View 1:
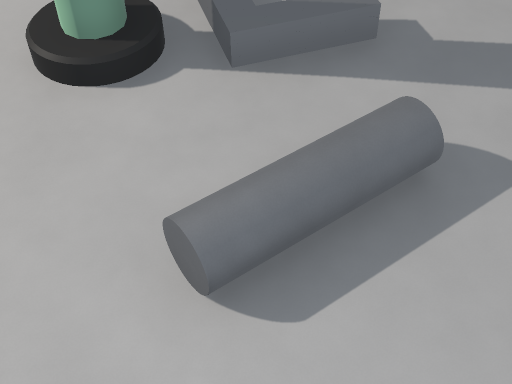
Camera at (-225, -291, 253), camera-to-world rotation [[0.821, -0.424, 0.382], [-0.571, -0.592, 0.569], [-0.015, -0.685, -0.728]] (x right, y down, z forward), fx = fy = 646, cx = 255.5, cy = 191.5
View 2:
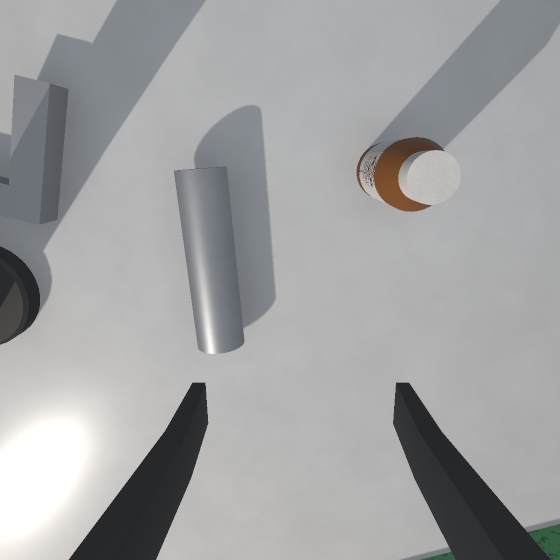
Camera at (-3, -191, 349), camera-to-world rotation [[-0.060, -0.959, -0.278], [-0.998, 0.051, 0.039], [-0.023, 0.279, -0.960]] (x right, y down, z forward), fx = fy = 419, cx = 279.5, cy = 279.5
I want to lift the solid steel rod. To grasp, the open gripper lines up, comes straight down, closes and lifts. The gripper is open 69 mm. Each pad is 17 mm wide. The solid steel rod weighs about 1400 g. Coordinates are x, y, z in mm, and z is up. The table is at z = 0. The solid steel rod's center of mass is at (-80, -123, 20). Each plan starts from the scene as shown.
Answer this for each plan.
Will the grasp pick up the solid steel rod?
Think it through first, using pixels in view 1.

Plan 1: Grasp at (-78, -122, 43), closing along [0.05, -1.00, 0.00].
Open fingertips: (268, 115) and (366, 194)
Their height above the table: 43 mm
Way in: clear.
Between the pads: nothing. They close 3 mm short of it.
Answer: No

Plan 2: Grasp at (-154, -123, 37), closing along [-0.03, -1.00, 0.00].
Open fingertips: (141, 186) and (217, 289)
Their height above the table: 37 mm
Way in: clear.
The fingers overlap it by 3 mm from their tips.
They meet a corner or a slope.
That's too steep for friction to hold.
Answer: No
